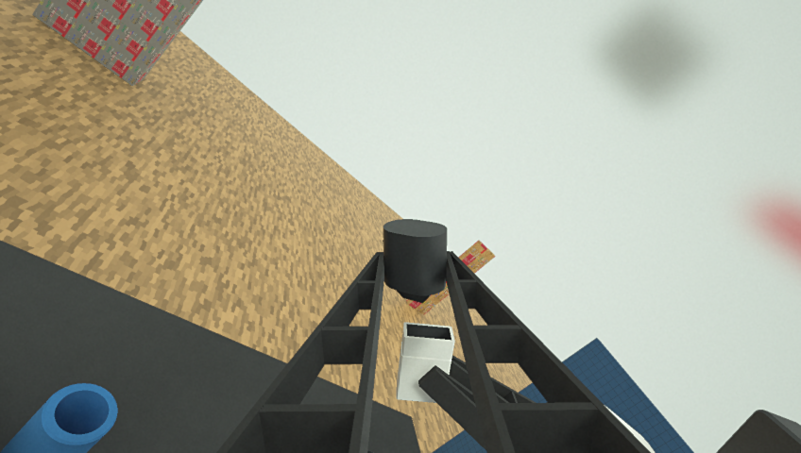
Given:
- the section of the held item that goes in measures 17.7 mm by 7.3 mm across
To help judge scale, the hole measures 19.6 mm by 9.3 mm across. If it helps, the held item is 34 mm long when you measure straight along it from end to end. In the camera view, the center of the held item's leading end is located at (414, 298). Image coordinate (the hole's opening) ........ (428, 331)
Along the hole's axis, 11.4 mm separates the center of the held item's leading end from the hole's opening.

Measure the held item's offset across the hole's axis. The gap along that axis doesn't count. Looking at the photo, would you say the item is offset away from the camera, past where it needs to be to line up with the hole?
Yes
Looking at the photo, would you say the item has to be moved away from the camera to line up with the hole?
No
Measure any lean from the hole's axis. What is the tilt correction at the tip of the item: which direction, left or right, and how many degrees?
Left, 7°
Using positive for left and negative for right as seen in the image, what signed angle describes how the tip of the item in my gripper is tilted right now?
-7°
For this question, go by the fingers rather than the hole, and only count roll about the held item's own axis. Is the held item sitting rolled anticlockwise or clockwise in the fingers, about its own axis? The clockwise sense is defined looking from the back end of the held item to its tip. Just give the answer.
Clockwise
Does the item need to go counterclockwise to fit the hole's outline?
Yes
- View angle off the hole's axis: 56 degrees
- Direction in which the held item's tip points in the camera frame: [0.01, 0.95, 0.32]
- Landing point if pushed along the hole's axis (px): (411, 320)
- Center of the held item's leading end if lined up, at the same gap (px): (432, 309)
